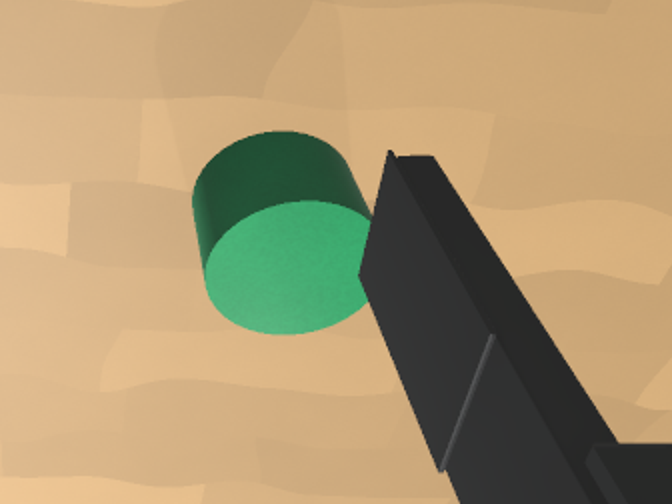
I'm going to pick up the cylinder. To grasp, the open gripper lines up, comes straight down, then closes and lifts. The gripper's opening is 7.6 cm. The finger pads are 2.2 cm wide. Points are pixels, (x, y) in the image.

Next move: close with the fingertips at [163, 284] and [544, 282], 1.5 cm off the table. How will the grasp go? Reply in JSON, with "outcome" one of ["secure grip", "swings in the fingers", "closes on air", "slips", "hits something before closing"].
{"outcome": "secure grip"}
